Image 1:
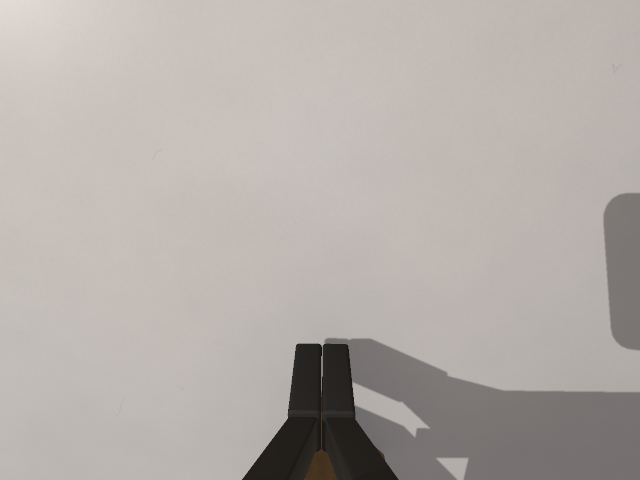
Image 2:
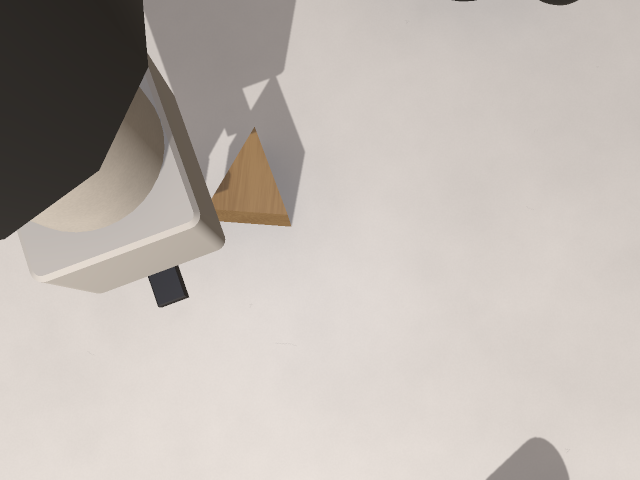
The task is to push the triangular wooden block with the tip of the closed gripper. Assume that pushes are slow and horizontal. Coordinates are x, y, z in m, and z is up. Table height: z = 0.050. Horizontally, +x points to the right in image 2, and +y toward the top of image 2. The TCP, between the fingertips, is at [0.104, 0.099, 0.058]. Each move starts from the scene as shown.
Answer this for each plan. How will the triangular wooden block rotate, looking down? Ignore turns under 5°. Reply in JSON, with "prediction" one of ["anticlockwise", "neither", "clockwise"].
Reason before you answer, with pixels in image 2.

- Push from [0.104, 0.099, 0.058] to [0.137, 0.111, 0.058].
Center of mass: [253, 190]
Path: [176, 223] to [246, 197]
The line of the push goes through the center of mass.
The fingertip meets that side 50° from head-on, so it slides along it, and the force ends up right of the center of mass.
That turns it counterclockwise.
Answer: {"prediction": "anticlockwise"}

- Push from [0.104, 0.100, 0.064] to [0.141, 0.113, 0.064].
Center of mass: [253, 190]
Path: [173, 218] to [254, 191]
The line of the push goes through the center of mass.
The fingertip meets that side 48° from head-on, so it slides along it, and the force ends up right of the center of mass.
That turns it counterclockwise.
Answer: {"prediction": "anticlockwise"}

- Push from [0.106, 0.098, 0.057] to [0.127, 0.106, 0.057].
Center of mass: [253, 190]
Path: [180, 225] to [225, 208]
Looking along the push, its line passes 0.001 m right of the center of mass.
The fingertip meets that side 35° from head-on, so it slides along it, and the force ends up right of the center of mass.
That turns it counterclockwise.
Answer: {"prediction": "anticlockwise"}
